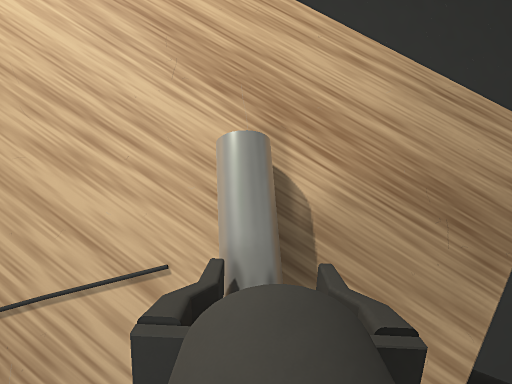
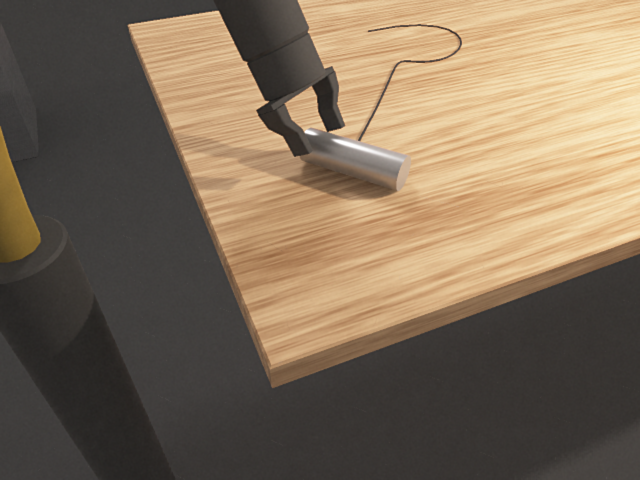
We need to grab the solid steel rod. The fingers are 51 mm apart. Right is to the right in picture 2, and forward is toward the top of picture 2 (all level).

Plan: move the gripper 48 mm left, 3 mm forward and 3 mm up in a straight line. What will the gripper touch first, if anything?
The solid steel rod
